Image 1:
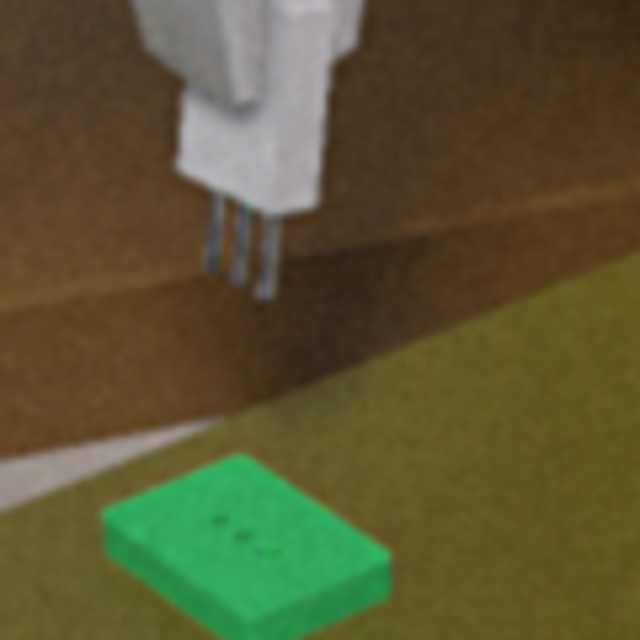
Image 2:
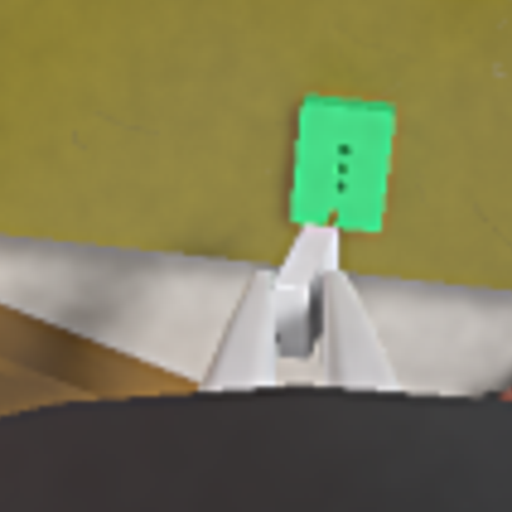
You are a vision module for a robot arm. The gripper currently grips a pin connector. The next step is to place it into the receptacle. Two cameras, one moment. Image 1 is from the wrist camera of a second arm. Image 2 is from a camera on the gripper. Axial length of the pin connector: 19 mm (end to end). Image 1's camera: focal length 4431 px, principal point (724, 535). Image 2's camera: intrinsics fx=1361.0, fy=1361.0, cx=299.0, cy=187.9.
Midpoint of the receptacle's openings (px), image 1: (245, 534)
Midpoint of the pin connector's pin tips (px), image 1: (238, 282)
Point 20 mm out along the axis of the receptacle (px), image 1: (231, 261)
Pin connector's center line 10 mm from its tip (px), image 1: (251, 130)
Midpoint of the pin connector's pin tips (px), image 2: (334, 234)
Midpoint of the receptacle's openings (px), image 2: (341, 168)
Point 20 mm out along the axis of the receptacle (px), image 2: (333, 244)
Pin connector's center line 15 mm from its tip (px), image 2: (301, 302)
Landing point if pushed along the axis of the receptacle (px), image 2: (342, 164)
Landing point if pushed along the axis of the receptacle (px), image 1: (251, 538)

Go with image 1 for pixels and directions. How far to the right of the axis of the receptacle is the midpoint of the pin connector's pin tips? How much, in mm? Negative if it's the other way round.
0

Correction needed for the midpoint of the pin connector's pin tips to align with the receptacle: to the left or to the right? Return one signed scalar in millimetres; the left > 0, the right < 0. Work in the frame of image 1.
0

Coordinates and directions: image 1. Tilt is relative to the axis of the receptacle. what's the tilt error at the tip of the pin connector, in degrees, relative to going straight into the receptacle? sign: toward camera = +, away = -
+7°

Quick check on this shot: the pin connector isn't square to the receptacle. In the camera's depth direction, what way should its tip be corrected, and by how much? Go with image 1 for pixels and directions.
Away from the camera, 7°

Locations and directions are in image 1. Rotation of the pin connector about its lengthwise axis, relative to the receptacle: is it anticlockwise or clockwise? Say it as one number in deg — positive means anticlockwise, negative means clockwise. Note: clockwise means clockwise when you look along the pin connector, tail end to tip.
5

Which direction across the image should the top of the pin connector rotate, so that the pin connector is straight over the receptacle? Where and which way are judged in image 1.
Left
